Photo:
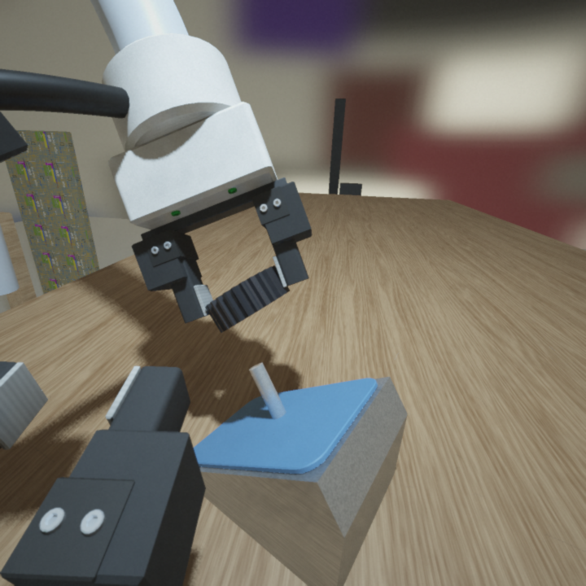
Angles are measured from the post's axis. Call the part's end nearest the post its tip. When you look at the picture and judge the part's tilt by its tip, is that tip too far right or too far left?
The tip is too far right.

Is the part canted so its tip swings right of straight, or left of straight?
Right

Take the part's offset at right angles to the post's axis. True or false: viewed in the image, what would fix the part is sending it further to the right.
False

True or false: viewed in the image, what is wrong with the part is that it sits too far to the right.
True
